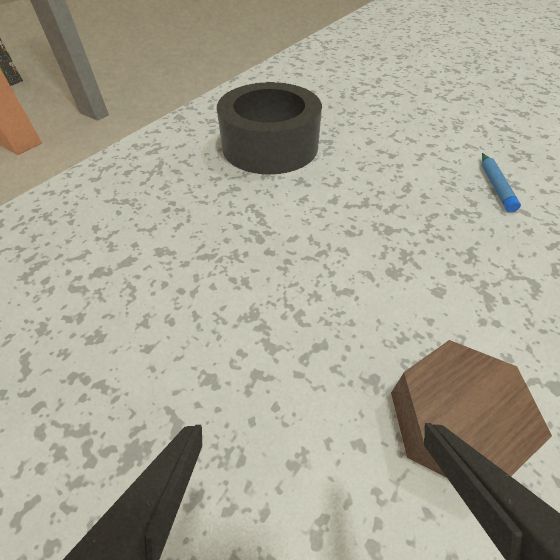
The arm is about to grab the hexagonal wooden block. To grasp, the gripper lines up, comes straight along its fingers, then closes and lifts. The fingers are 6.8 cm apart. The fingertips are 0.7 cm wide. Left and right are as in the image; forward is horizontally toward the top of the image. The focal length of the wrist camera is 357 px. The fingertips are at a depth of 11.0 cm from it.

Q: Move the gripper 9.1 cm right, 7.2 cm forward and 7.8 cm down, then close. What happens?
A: It slips out of the fingers as they lift.

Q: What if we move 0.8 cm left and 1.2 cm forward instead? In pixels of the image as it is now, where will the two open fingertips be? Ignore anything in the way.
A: (183, 396) and (390, 395)

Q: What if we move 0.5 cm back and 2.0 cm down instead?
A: (210, 466) and (409, 465)
